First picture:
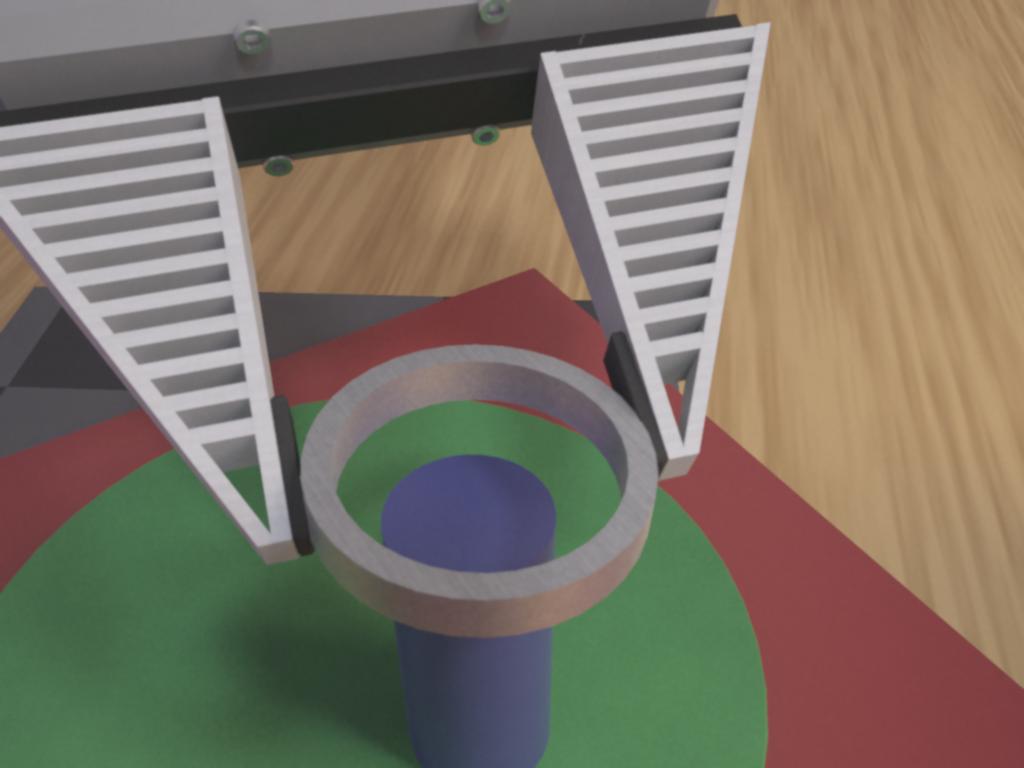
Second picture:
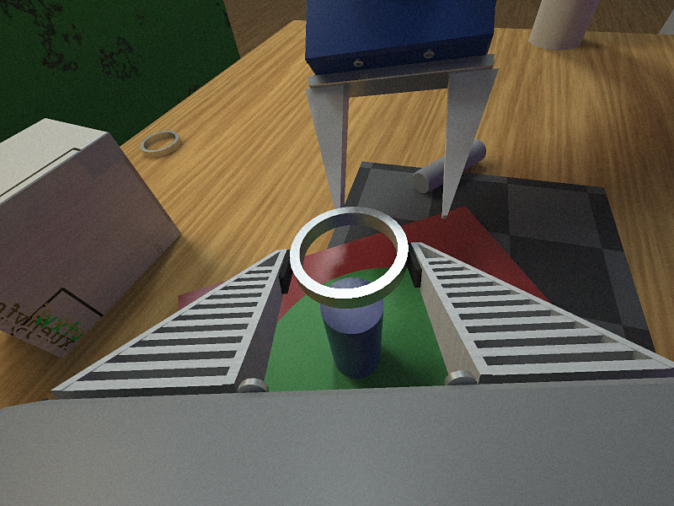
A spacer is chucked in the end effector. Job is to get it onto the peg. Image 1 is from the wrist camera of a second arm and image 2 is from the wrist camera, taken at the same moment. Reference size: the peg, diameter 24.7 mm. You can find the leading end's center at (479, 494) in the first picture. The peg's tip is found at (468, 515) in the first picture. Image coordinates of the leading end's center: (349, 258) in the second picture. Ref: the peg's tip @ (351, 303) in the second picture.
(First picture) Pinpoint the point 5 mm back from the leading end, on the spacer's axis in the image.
(480, 466)
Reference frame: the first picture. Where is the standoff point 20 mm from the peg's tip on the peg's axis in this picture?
(463, 409)
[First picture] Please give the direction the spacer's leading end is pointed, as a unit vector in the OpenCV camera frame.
[-0.05, 0.76, 0.65]
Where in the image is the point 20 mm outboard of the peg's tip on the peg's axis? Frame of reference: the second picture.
(348, 275)
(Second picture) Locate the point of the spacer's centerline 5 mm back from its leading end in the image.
(348, 250)
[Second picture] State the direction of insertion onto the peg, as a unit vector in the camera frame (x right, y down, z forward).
[0.09, 0.62, 0.78]
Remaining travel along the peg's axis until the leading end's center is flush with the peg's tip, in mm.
15.1 mm
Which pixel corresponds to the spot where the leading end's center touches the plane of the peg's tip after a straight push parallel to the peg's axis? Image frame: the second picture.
(351, 281)
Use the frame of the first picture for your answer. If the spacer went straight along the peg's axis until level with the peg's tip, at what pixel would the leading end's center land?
(482, 573)
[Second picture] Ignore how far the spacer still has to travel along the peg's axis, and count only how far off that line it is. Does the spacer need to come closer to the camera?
Yes.
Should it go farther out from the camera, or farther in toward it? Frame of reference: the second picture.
Farther in toward the camera, 10.5 mm.
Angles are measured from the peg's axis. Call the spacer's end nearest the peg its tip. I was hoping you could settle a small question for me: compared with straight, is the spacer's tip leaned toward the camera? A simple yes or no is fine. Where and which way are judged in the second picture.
Yes
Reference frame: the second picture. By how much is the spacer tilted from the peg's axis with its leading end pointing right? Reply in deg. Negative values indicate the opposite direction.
3
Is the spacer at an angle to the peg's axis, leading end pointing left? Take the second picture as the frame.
No
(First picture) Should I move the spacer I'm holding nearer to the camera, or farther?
I should move it farther.
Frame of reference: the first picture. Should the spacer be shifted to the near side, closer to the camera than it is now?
No
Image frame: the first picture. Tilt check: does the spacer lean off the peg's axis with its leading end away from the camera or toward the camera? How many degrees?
1° away
